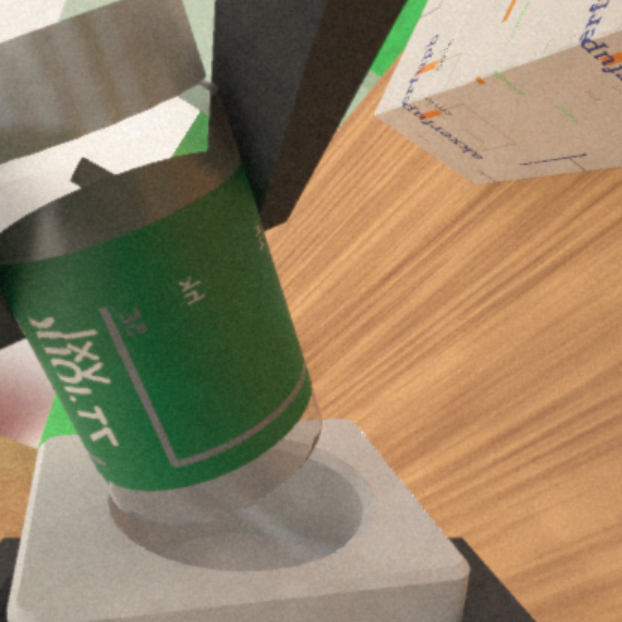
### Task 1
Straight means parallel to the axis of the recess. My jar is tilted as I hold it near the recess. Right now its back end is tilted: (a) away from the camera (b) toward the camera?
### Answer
b

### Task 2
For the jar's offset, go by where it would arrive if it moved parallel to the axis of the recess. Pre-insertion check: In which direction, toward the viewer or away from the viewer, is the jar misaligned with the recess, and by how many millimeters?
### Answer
Toward the viewer, 2.4 mm

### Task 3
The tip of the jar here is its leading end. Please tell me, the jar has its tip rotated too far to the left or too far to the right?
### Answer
Too far to the right.

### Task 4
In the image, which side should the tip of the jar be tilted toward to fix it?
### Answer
Left

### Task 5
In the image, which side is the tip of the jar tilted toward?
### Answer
Right

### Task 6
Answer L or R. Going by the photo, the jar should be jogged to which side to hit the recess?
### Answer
R

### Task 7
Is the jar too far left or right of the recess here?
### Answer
left

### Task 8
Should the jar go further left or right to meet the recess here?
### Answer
right
